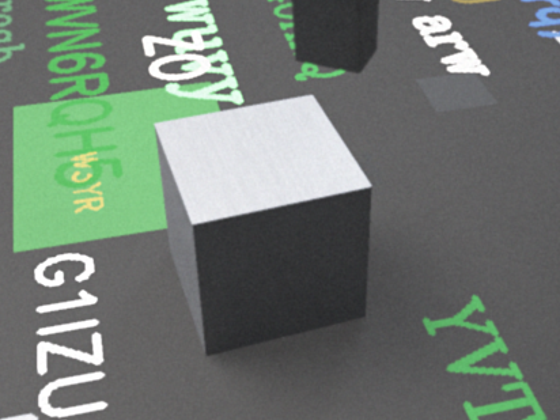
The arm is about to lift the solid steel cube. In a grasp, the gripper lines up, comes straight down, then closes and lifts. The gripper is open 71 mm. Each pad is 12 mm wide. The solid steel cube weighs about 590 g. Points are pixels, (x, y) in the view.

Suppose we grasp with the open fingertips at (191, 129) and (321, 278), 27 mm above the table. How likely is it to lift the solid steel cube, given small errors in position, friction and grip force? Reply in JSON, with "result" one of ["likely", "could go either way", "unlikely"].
{"result": "likely"}
